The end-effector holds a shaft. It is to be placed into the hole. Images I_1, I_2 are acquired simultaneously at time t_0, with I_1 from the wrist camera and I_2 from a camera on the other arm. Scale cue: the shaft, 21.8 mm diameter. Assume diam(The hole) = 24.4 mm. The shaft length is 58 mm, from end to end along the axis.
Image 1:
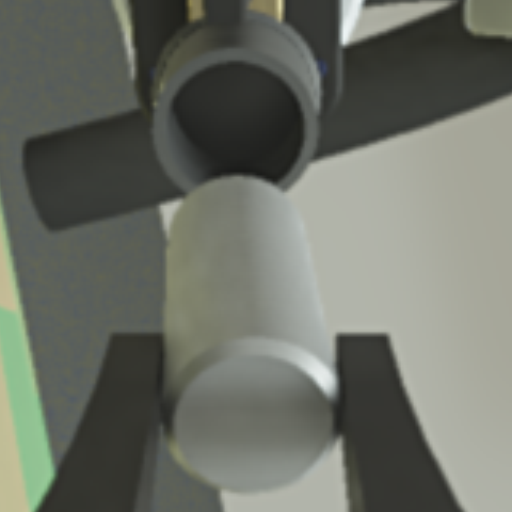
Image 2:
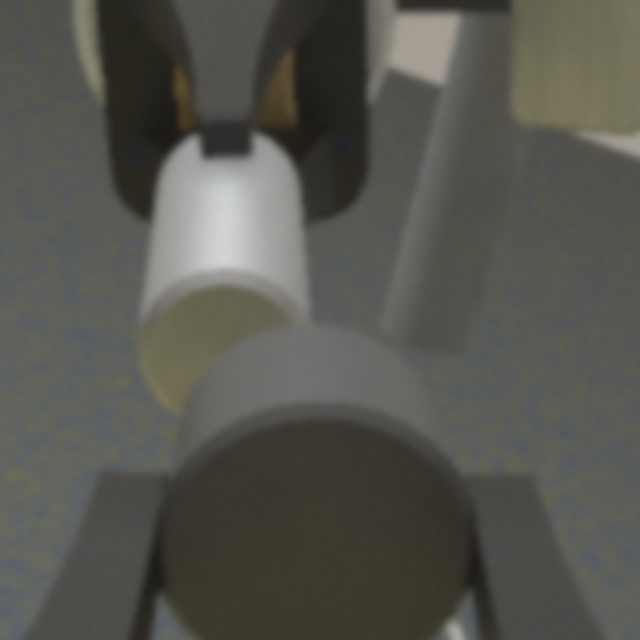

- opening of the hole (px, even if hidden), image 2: (308, 447)
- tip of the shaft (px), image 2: (225, 355)
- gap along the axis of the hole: 26 mm
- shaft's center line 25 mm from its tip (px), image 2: (227, 277)
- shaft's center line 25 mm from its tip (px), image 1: (242, 306)
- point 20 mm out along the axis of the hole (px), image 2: (302, 374)
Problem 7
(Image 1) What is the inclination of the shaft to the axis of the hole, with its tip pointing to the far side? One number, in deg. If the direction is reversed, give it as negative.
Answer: 0
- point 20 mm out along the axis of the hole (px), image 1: (234, 170)
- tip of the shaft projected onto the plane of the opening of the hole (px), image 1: (237, 181)
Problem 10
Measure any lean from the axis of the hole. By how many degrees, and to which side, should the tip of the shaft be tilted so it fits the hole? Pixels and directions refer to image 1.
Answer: 3° to the right
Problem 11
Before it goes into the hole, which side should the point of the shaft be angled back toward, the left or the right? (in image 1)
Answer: It should be angled back toward the right.
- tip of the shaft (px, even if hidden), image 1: (236, 238)
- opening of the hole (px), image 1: (235, 130)
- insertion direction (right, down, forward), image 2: [0.04, 0.49, -0.87]
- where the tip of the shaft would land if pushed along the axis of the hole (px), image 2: (223, 447)
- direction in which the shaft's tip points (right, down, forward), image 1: [-0.05, -0.48, 0.88]
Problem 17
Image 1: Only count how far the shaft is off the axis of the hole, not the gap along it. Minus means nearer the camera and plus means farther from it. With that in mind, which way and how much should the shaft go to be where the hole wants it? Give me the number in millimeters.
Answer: -9 mm
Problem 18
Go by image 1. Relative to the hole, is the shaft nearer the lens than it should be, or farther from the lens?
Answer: Farther
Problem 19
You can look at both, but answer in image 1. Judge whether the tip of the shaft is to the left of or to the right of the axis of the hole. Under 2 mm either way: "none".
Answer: none
